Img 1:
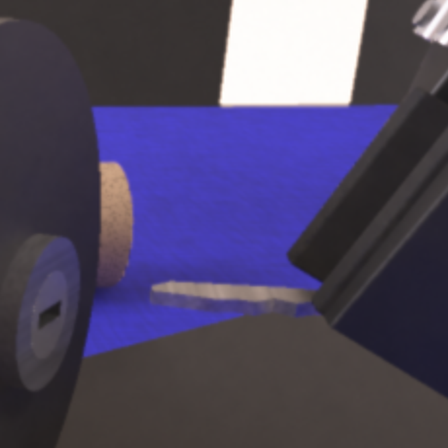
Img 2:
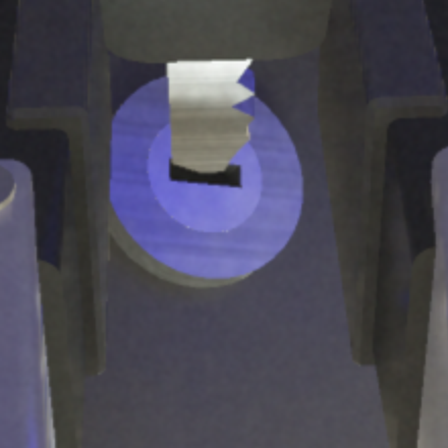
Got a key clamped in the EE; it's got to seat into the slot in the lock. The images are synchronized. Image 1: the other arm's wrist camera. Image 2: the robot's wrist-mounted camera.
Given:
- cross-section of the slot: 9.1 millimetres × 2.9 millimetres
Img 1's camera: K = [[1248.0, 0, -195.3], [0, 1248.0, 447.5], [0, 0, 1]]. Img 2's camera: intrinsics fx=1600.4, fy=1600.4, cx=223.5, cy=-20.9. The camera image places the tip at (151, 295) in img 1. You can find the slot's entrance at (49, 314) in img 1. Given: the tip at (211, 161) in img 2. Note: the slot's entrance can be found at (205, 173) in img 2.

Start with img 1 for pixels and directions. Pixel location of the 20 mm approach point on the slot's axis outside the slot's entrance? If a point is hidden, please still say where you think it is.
(170, 336)
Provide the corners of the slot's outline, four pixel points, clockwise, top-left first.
(38, 313), (61, 299), (59, 315), (37, 331)
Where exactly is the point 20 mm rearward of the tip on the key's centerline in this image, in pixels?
(284, 302)
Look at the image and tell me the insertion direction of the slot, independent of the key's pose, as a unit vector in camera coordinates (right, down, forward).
[-0.84, -0.22, 0.50]
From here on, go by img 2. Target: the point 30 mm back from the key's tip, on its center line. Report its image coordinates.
(214, 46)
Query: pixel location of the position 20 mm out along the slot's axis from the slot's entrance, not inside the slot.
(276, 111)
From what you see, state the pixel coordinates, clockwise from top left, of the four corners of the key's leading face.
(199, 152), (222, 151), (223, 171), (199, 172)
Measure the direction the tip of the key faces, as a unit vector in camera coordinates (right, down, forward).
[-0.02, 0.45, 0.89]
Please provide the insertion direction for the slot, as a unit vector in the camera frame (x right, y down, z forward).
[-0.39, 0.43, 0.82]
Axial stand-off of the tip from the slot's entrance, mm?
14.6 mm
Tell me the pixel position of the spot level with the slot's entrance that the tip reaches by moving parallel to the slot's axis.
(162, 204)
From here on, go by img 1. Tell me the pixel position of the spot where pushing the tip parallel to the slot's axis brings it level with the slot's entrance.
(64, 280)
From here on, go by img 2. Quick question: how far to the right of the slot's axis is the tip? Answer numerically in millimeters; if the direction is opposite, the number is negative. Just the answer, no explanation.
-5.2
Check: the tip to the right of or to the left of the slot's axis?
left
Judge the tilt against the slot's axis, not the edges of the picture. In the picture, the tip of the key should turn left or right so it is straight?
left
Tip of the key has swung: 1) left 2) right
2
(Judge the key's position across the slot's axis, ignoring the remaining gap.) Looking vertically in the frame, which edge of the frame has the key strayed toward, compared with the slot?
The bottom edge
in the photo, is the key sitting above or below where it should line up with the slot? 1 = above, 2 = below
2
